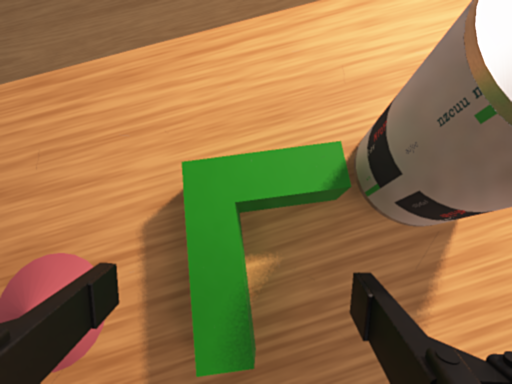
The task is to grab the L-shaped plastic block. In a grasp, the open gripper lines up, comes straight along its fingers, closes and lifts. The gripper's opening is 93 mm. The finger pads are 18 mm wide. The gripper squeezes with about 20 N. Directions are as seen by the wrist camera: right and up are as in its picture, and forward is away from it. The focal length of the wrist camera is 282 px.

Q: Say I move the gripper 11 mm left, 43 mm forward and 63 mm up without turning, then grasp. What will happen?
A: A finger hits the L-shaped plastic block on the way in.
